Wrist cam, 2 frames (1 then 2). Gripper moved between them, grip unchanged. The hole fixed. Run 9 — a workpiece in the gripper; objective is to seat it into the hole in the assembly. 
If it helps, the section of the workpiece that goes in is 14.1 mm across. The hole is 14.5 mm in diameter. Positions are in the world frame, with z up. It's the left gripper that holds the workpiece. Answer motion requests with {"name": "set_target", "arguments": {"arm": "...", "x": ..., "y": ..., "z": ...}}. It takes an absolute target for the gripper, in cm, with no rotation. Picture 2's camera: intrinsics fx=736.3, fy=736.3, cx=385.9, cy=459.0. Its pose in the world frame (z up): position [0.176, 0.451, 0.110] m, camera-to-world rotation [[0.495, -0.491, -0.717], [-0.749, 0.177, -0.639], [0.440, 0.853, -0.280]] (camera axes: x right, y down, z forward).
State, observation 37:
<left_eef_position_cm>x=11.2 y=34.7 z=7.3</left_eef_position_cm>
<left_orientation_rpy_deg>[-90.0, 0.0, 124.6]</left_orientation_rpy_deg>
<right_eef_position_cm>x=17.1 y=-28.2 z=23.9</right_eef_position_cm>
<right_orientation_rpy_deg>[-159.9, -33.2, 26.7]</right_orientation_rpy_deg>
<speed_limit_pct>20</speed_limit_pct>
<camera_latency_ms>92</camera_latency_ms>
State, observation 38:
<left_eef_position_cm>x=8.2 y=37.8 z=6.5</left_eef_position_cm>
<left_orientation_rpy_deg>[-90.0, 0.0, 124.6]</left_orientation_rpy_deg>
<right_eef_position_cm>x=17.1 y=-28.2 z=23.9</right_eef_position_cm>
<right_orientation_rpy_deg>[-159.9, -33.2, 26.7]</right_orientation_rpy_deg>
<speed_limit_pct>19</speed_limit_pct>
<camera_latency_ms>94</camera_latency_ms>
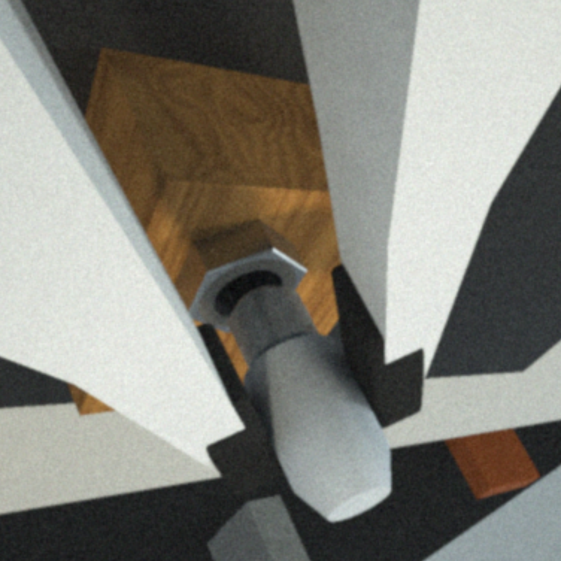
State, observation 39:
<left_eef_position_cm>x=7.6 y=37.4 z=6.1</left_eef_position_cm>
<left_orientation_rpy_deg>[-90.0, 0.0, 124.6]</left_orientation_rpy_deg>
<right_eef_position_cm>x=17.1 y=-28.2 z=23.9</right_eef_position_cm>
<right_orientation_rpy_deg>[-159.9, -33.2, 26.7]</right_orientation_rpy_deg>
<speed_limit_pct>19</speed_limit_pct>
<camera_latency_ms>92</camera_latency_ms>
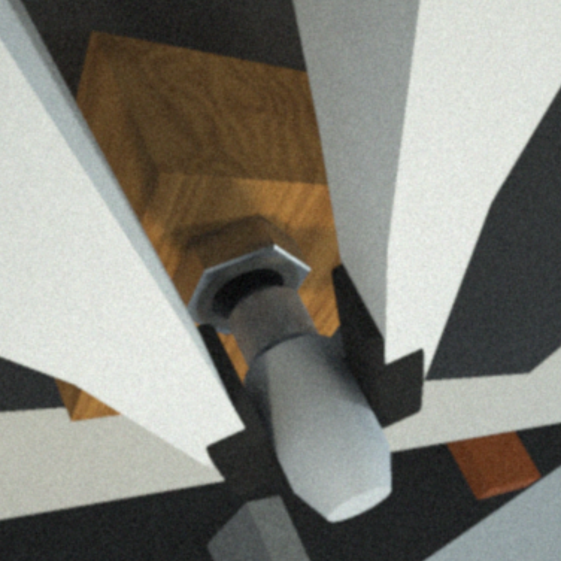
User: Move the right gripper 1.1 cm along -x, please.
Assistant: {"name": "set_target", "arguments": {"arm": "right", "x": 16.0, "y": -28.2, "z": 23.9}}
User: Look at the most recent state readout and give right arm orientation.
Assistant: [-159.9, -33.2, 26.7]
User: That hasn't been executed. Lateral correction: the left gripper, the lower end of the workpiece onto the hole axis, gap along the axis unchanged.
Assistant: {"name": "set_target", "arguments": {"arm": "left", "x": 7.4, "y": 37.4, "z": 6.1}}
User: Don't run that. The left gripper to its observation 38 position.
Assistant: {"name": "set_target", "arguments": {"arm": "left", "x": 8.2, "y": 37.8, "z": 6.5}}
